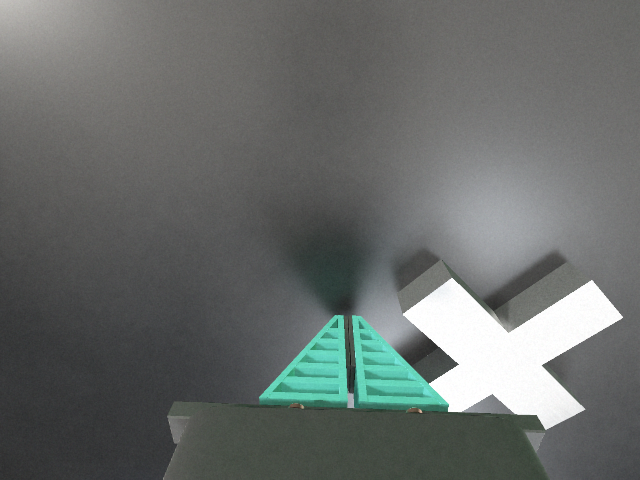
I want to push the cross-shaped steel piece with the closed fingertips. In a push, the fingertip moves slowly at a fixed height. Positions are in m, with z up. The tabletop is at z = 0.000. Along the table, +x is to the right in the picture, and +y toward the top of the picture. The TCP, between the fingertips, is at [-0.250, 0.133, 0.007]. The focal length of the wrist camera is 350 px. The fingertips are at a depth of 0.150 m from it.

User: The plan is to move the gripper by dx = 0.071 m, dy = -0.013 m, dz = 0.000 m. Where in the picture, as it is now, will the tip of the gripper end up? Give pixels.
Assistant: [508, 356]

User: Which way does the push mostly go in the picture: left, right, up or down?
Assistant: right

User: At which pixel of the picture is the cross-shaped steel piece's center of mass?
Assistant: [492, 352]

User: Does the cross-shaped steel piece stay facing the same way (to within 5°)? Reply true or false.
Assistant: true
